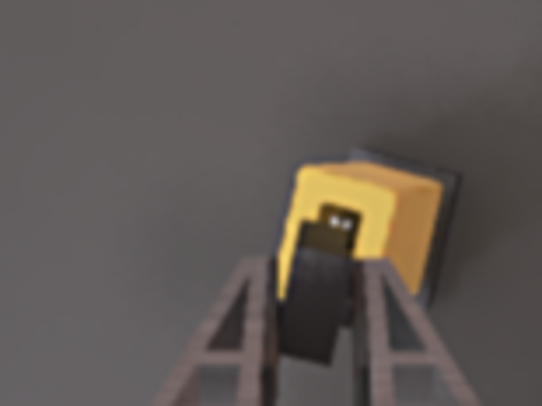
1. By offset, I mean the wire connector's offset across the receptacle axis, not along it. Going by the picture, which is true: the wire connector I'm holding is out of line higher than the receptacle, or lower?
lower

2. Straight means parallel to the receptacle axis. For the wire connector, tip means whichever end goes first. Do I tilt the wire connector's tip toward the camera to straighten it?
Yes.

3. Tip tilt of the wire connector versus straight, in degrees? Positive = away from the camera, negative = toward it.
+14.5°

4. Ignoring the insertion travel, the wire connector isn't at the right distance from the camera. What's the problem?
It's too close to the camera.

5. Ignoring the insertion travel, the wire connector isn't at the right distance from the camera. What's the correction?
Move it farther from the camera.

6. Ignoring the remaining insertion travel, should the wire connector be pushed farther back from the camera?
Yes.

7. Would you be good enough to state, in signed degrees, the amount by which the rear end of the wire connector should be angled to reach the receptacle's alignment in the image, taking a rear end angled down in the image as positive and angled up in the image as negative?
-9.4°

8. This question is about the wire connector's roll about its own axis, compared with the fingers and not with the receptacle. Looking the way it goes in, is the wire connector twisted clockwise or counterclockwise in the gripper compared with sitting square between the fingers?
It's twisted clockwise in the gripper.

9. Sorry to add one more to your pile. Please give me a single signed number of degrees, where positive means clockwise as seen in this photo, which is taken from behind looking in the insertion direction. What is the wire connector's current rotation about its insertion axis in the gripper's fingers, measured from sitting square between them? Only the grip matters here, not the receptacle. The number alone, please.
13.0
